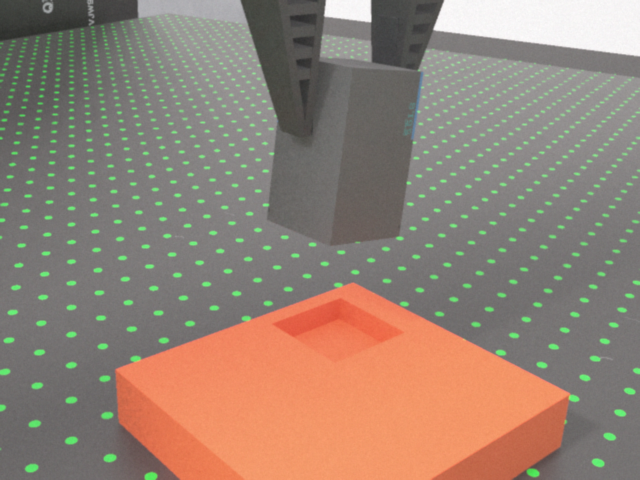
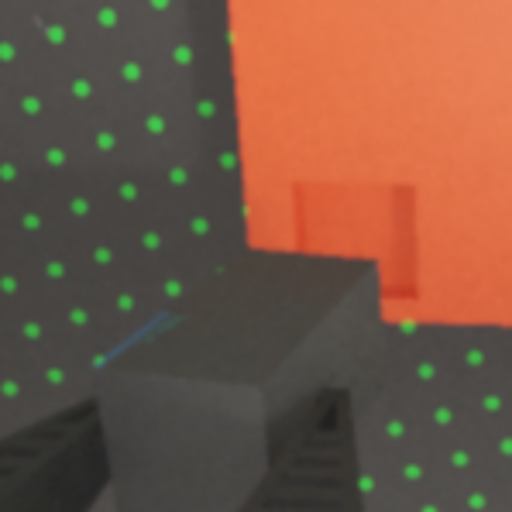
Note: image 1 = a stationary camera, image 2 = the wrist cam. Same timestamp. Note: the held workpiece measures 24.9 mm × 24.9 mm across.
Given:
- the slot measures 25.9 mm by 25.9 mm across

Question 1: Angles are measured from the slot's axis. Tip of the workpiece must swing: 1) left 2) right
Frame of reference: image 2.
1
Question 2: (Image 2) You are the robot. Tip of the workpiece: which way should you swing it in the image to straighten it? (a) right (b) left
b
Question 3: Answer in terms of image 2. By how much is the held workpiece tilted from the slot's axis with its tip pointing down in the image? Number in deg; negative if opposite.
-2.6
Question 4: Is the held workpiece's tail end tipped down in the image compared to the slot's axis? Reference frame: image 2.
Yes
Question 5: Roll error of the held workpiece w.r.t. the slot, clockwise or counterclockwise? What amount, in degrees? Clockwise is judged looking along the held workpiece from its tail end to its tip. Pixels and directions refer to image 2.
0.0°
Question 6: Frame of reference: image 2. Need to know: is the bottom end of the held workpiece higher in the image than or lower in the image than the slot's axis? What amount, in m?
Lower, 0.0039 m
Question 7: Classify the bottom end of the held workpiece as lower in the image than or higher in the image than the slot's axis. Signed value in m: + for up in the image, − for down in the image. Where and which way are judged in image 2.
-0.0039
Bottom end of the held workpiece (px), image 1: (332, 228)
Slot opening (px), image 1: (337, 328)
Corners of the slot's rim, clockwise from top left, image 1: (271, 323), (340, 297), (405, 332), (334, 363)
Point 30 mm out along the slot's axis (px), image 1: (343, 226)
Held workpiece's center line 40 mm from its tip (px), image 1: (352, 75)
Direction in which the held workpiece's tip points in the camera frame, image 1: [-0.12, 0.96, 0.26]
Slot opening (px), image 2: (356, 241)
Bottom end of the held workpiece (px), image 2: (319, 314)
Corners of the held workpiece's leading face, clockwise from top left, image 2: (249, 246), (379, 258), (386, 381), (262, 367)
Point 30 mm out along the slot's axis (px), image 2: (314, 298)
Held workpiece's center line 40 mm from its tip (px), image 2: (197, 442)
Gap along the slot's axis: 0.0282 m
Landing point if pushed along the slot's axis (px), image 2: (357, 259)
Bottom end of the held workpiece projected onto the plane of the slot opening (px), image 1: (328, 322)
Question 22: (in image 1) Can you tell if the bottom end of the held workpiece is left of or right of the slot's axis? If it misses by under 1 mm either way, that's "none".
Left
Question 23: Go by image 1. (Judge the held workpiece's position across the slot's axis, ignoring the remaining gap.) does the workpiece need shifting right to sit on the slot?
yes
